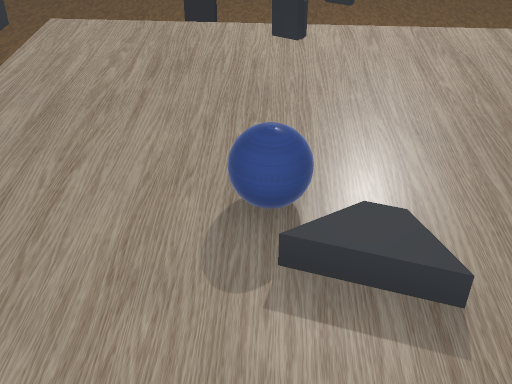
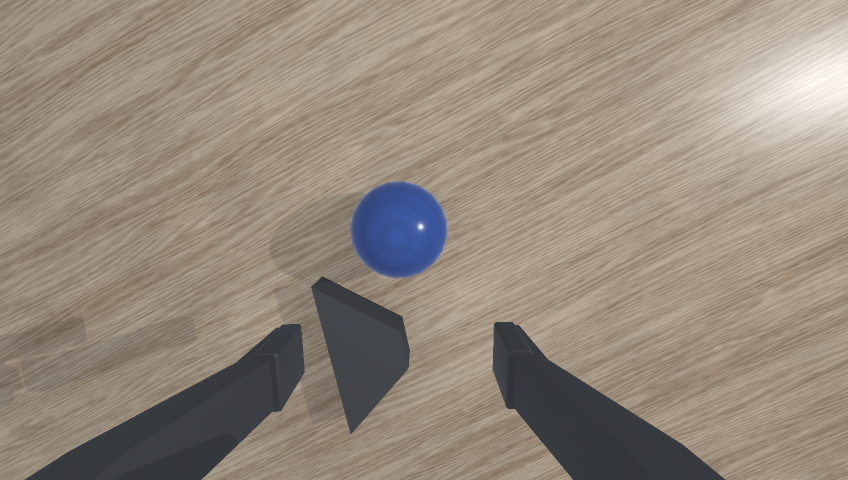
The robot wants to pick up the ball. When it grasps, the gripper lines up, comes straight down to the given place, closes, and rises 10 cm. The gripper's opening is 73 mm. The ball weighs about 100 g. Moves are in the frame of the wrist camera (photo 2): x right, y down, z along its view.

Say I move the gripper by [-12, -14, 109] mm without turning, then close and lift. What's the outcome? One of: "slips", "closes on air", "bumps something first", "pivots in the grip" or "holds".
slips

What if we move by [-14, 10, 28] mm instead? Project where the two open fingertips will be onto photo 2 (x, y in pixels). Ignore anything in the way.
[294, 350] and [451, 348]

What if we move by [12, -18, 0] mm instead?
[333, 303] and [523, 301]

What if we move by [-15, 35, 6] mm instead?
[272, 430] and [453, 428]

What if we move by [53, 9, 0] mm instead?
[441, 371] and [631, 369]

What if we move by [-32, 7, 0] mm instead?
[220, 367] and [409, 365]

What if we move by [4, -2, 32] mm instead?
[336, 324] and [488, 322]

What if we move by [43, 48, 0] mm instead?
[414, 474] and [604, 471]
